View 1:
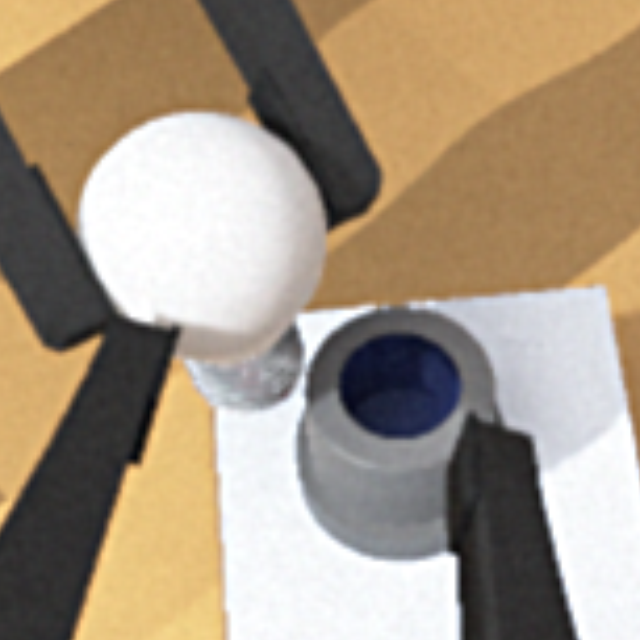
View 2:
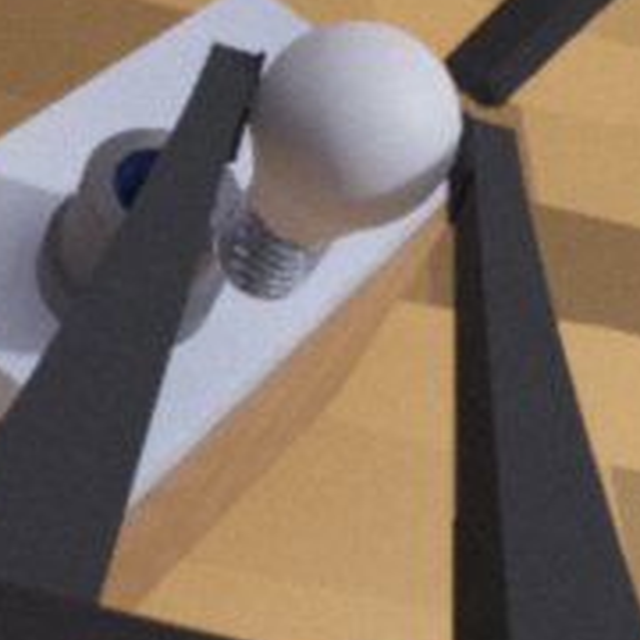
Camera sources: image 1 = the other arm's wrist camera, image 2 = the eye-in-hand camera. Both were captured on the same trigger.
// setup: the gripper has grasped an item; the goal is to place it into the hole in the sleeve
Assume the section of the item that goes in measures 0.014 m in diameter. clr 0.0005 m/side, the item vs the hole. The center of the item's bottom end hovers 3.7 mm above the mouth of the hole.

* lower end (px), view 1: [249, 365]
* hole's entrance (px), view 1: [399, 385]
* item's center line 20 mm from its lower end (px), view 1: [219, 283]
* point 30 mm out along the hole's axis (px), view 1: [396, 245]
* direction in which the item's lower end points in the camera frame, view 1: [0.07, 0.45, 0.89]
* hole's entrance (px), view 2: [165, 188]
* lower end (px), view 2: [257, 260]
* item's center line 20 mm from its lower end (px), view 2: [320, 173]
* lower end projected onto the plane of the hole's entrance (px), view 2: [249, 276]
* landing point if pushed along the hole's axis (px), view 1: [251, 381]

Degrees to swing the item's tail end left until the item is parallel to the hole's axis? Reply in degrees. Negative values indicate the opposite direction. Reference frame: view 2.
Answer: 6

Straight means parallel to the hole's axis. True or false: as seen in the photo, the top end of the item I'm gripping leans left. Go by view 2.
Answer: False

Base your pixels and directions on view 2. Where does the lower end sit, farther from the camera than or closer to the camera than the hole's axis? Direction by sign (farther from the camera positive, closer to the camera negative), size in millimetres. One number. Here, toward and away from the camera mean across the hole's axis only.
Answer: -8

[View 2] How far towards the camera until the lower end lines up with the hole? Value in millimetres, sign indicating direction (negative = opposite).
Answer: -8
